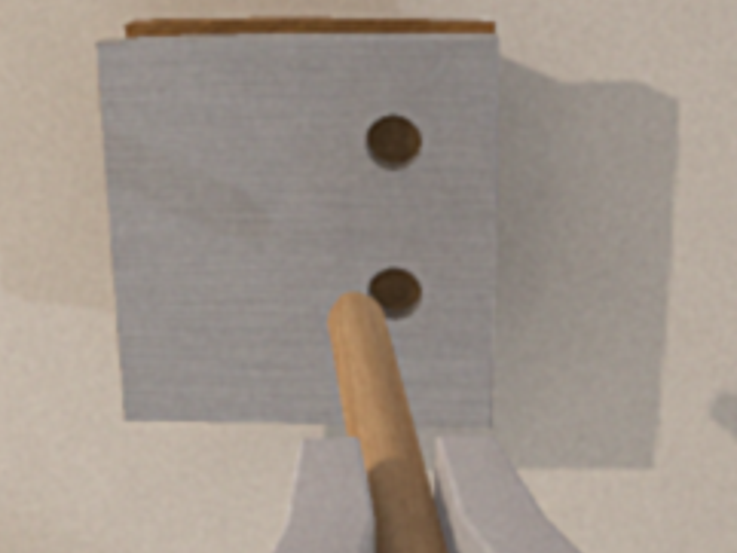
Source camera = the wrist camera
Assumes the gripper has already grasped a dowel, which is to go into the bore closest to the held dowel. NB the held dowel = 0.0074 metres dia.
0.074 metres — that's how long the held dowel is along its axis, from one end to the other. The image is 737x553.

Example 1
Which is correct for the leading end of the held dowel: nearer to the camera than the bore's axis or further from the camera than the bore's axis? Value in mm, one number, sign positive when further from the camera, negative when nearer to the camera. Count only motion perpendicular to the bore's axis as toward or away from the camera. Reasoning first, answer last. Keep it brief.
Tip at (353, 309), bore at (394, 294)
Gap along the axis ≈ 16.9 mm
Pushed straight in, it lands at (361, 271)
Its miss has a component of 15.9 px nearer to the camera
Scale that way ≈ 6.59 px/mm
Offset = 15.9 / 6.59 = 2.4 mm
Answer: -2.4
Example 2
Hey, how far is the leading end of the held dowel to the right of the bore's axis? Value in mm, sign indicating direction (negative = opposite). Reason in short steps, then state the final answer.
Tip at (353, 309), bore at (394, 294)
Gap along the axis ≈ 16.9 mm
Pushed straight in, it lands at (361, 271)
Its miss has a component of 36.3 px to the left
Scale that way ≈ 6.98 px/mm
Offset = 36.3 / 6.98 = 5.2 mm
Answer: -5.2
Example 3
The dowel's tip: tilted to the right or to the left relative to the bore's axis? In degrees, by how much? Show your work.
Tip at (353, 309)
50 mm back along its center line: (391, 482)
If it were straight, that would be at (318, 467)
The difference has a component of 75.3 px to the right
At about 9.9 px/mm, that's 75.3 / 9.9 = 7.6 mm
Its tail end leans asin(7.6 / 50) = 9° that way, so its tip points to the left
Answer: 9° left
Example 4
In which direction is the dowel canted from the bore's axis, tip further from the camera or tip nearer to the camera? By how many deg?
0°
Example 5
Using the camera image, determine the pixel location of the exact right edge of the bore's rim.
(422, 299)
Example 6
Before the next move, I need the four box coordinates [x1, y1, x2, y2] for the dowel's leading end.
[334, 291, 372, 326]
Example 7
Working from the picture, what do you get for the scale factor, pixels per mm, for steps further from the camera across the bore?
6.6
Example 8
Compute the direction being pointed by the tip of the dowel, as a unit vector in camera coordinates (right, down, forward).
[0.00, -0.51, 0.86]
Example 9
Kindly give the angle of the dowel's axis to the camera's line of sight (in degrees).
21
